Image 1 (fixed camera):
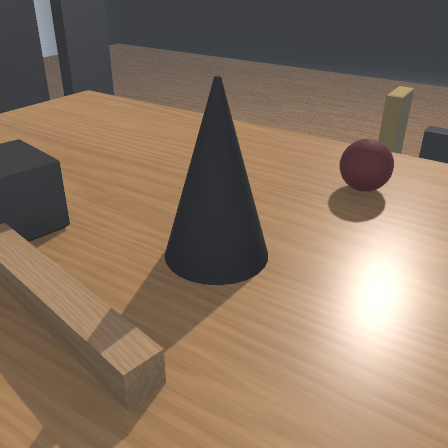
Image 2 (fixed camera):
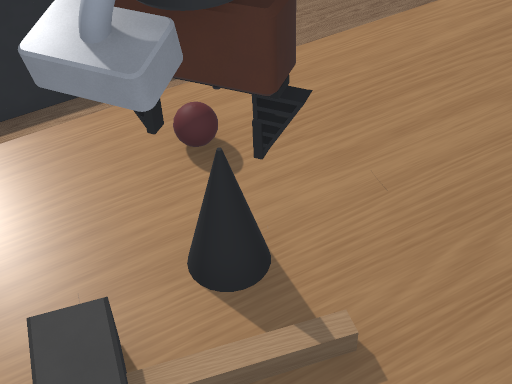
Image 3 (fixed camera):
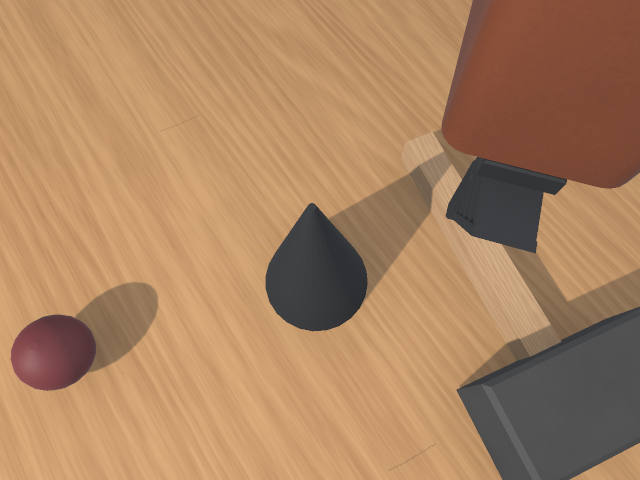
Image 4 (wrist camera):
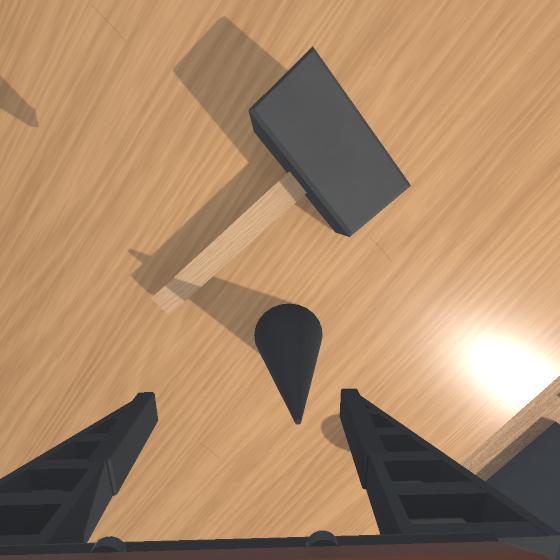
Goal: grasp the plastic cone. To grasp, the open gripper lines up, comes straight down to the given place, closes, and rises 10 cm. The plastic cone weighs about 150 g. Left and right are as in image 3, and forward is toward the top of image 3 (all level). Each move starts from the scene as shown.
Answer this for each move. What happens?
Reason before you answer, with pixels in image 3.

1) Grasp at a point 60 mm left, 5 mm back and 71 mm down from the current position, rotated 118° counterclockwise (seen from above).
Open fingertips: (247, 233) and (380, 209)
Their height above the table: 102 mm
Way in: clear.
The fingers overlap it by 16 mm from their tips.
Width at the pads: 12 mm
Once gripped, the pads press on it about 15° from head-on.
Weight: about 150 g
Center of mass: (315, 265), 1 mm horizontally from the middle of where it's gripped
The pads can hold that.
Answer: It's held firmly, and lifts cleanly.

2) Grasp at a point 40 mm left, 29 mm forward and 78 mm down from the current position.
Open fingertips: (335, 221) and (369, 117)
Their height above the table: 95 mm
Way in: a finger hits the plastic cone at (320, 213).
Answer: A finger hits the plastic cone on the way in.

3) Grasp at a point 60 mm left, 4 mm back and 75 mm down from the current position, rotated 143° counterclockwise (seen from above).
Open fingertips: (259, 260) and (366, 187)
Their height above the table: 98 mm
Way in: clear.
The fingers overlap it by 20 mm from their tips.
Width at the pads: 14 mm
Once gripped, the pads press on it about 15° from head-on.
Weight: about 150 g
Center of mass: (315, 265), 0 mm horizontally from the middle of where it's gripped
The pads can hold that.
Answer: It's held firmly, and lifts cleanly.

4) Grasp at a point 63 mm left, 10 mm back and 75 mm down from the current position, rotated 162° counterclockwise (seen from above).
Open fingertips: (268, 286) and (346, 184)
Their height above the table: 98 mm
Way in: clear.
The fingers overlap it by 20 mm from their tips.
Width at the pads: 15 mm
Once gripped, the pads press on it about 15° from head-on.
Weight: about 150 g
Center of mass: (315, 265), 1 mm horizontally from the middle of where it's gripped
The pads can hold that.
Answer: It's held firmly, and lifts cleanly.

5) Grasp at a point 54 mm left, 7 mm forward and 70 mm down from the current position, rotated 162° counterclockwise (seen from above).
Open fingertips: (288, 249) and (363, 150)
Their height above the table: 103 mm
Way in: clear.
The fingers overlap it by 15 mm from their tips.
Width at the pads: 14 mm
Once gripped, the pads press on it about 15° from head-on.
Weight: about 150 g
Center of mass: (315, 265), 1 mm horizontally from the middle of where it's gripped
The pads can hold that.
Answer: It's held firmly, and lifts cleanly.

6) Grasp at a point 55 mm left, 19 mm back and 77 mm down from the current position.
Open fingertips: (305, 317) and (344, 196)
Their height above the table: 96 mm
Way in: clear.
The fingers overlap it by 9 mm from their tips.
They only catch its edge, so the first finger pushes it aside.
Answer: A finger catches its edge, and pushes it aside.

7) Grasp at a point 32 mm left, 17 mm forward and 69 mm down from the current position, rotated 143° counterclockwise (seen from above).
Open fingertips: (317, 212) and (420, 143)
Their height above the table: 105 mm
Way in: a finger hits the plastic cone at (309, 203).
Answer: A finger hits the plastic cone on the way in.

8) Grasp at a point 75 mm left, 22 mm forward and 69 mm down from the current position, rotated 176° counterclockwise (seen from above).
Open fingertips: (258, 226) and (307, 119)
Their height above the table: 104 mm
Way in: clear.
Between the pads: nothing. They close 13 mm to the side of it.
Answer: The fingers miss it, and close on air.
